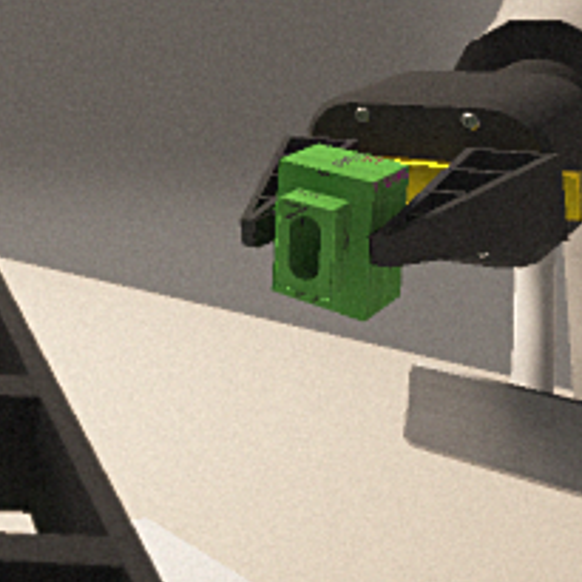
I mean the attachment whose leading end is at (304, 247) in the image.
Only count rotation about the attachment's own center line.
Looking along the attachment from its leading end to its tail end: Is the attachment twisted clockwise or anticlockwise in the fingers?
clockwise
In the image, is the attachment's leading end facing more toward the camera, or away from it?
toward
